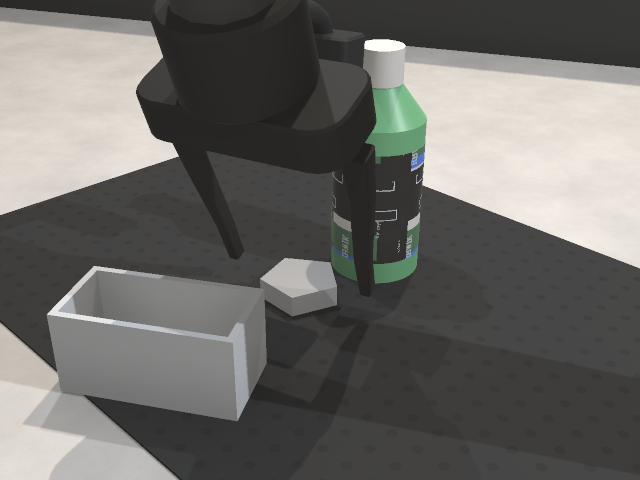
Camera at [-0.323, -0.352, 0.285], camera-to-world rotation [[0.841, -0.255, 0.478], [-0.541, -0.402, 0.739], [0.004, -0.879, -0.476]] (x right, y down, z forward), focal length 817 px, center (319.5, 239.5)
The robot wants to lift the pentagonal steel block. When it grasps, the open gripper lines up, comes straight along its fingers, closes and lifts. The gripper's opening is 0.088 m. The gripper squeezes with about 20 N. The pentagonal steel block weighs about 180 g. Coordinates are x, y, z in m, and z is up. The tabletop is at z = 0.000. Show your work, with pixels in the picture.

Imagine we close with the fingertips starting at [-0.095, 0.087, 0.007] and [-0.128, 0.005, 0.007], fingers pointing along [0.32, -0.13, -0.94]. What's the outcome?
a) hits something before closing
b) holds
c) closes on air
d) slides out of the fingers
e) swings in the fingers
Open fingertips: [252, 255] and [269, 326]
Their height above the table: 0.007 m
Way in: clear.
The fingers overlap it by 0.007 m from their tips.
They meet a corner or a slope.
That's too steep for friction to hold.
Answer: d
